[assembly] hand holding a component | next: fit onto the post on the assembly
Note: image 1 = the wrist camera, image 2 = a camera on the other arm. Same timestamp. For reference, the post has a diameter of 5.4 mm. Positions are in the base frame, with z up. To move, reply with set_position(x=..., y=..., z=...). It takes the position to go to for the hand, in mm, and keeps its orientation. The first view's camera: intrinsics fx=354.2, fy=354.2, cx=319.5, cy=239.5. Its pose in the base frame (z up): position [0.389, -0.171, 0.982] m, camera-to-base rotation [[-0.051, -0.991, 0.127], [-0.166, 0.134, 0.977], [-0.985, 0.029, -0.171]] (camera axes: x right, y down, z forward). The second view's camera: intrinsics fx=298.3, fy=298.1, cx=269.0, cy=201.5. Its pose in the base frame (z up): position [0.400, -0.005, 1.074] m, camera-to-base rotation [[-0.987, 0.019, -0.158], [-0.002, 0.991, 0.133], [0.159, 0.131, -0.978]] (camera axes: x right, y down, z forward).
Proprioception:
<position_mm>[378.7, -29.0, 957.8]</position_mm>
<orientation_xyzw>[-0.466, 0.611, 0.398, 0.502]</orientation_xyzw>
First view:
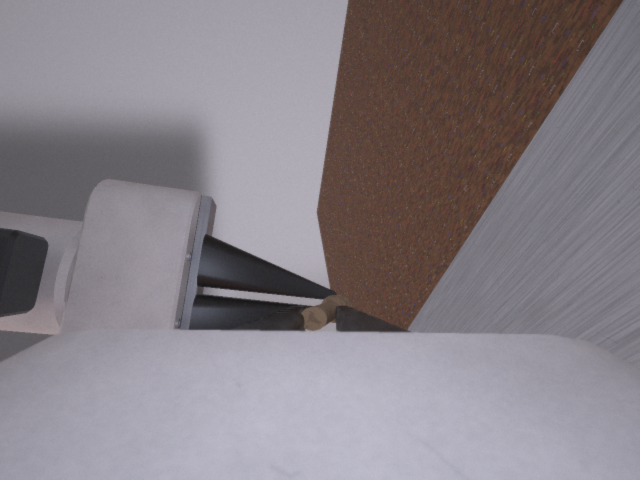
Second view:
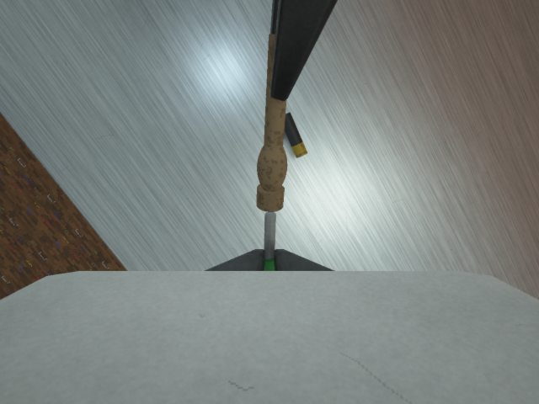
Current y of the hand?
-29.0 mm
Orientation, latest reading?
[-0.466, 0.611, 0.398, 0.502]
